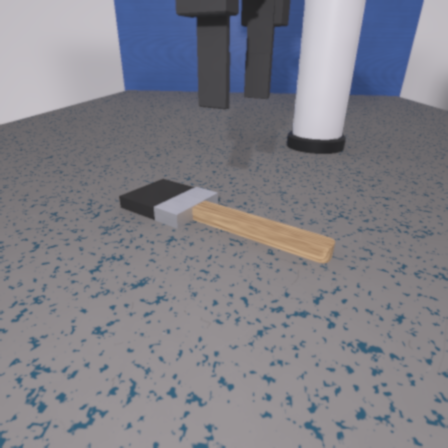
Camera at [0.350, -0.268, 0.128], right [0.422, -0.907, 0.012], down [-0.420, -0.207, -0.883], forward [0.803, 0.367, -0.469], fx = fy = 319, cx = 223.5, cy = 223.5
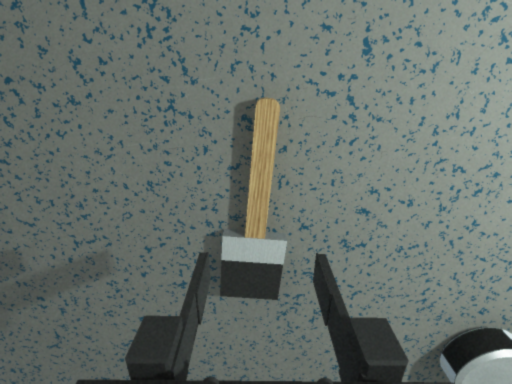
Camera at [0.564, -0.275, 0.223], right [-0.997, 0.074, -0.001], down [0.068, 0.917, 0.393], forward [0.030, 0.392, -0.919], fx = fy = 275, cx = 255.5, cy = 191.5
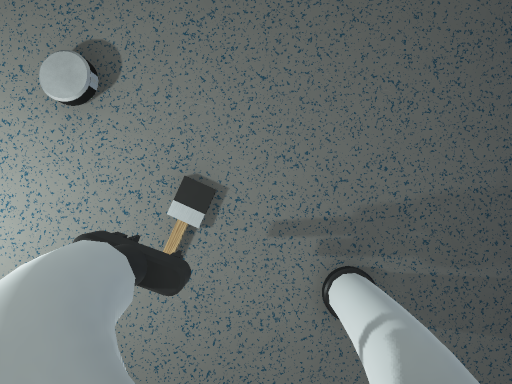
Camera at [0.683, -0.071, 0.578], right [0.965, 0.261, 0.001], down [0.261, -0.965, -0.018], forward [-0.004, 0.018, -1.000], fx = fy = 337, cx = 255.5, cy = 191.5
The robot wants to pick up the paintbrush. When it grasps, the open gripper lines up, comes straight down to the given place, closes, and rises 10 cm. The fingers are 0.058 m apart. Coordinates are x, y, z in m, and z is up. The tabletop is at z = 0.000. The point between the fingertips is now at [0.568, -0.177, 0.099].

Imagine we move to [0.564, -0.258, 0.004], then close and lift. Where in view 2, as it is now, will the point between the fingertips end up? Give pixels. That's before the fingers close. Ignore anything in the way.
[257, 99]

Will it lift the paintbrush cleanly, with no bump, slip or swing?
Yes.

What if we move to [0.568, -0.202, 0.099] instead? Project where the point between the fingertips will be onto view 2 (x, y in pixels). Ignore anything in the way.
[258, 228]

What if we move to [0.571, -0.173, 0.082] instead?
[255, 254]

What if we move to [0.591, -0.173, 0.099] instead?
[221, 275]

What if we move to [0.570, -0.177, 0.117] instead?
[258, 289]
